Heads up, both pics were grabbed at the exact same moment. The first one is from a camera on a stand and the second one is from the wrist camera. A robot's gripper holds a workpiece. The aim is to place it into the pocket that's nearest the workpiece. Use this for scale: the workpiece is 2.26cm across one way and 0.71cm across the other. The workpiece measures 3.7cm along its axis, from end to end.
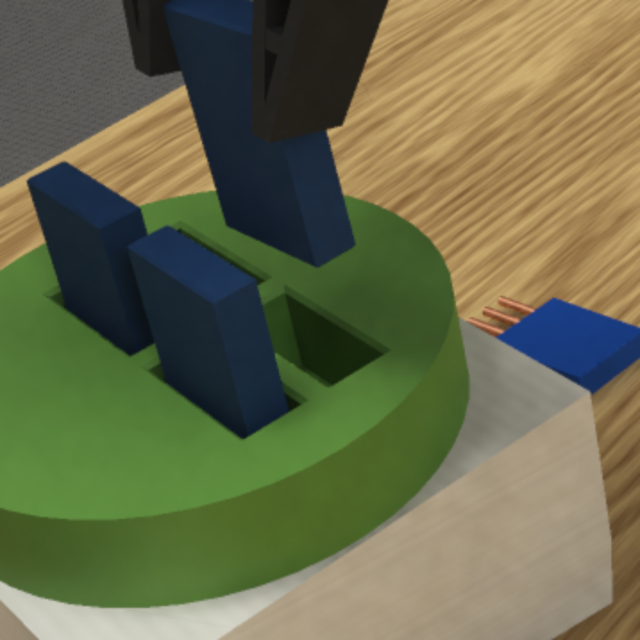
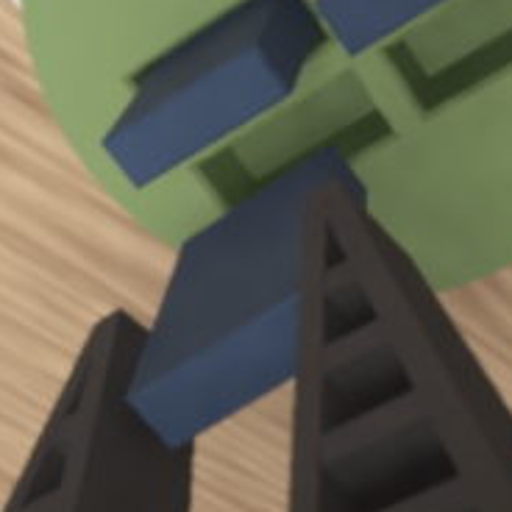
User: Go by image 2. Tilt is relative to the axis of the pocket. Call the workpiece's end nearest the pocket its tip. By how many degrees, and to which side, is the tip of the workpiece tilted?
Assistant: 3° to the left

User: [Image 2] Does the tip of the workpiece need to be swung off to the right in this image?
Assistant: Yes.

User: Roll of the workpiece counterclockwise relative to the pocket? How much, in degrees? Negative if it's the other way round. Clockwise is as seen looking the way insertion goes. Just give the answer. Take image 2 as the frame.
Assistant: 1

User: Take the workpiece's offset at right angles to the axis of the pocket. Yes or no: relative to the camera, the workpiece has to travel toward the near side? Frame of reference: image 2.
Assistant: Yes

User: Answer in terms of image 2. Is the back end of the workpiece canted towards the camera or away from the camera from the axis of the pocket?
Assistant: towards

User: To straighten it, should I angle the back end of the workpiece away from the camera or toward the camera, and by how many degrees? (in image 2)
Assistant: Away from the camera, 3 degrees
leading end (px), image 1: (290, 238)
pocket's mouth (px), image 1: (305, 334)
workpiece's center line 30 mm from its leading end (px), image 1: (239, 50)
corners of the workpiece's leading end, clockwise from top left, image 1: (232, 228), (264, 210), (351, 248), (317, 268)
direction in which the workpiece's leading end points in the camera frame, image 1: [0.20, 0.87, 0.46]
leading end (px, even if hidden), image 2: (274, 213)
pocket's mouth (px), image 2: (293, 150)
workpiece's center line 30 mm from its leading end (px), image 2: (248, 336)
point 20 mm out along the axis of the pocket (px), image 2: (271, 216)
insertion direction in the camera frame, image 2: [0.12, -0.41, 0.90]
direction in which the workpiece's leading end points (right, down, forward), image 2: [0.06, -0.38, 0.92]
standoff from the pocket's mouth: 17.0 mm
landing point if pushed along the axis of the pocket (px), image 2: (292, 158)
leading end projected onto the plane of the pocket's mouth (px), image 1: (312, 333)
